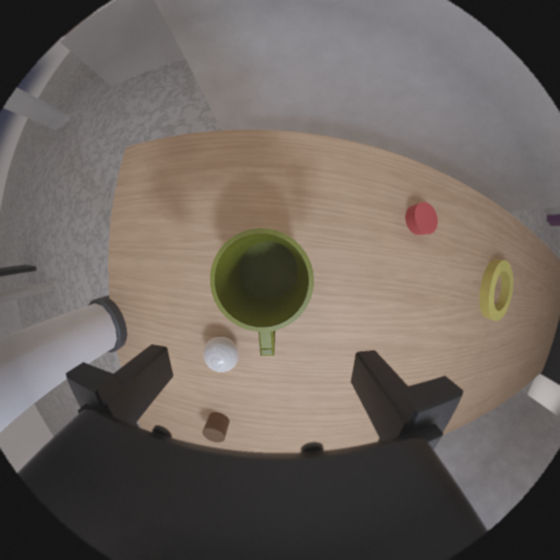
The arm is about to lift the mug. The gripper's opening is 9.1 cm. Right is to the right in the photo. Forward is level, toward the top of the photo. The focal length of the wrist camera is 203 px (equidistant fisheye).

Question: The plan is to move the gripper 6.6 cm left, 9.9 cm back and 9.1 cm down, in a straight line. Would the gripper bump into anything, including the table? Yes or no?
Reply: No

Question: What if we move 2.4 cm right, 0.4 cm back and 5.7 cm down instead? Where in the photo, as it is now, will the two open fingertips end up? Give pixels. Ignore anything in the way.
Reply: (238, 331) and (356, 330)

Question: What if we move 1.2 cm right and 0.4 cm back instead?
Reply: (193, 370) and (371, 370)
